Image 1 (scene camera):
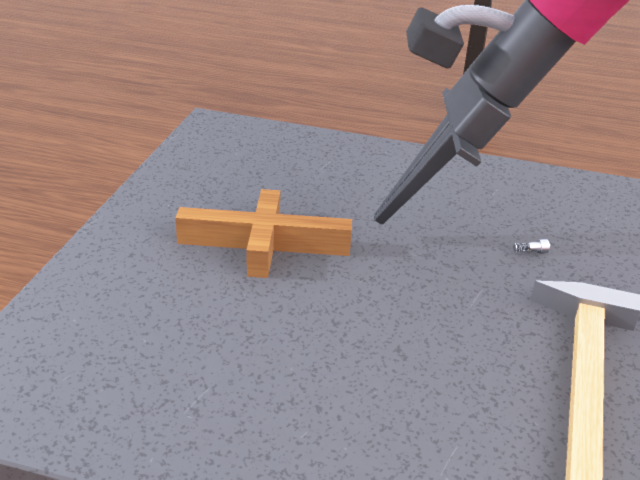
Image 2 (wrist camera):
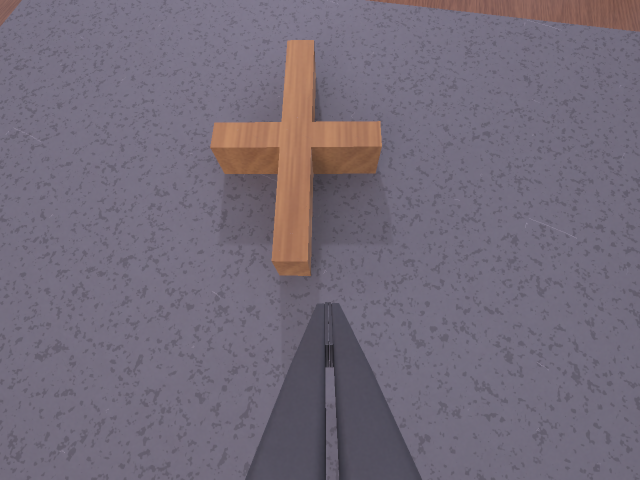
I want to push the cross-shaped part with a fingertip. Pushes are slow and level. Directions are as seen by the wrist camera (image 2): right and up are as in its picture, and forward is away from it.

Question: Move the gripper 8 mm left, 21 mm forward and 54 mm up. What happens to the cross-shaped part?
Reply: It slides along with almost no turn.
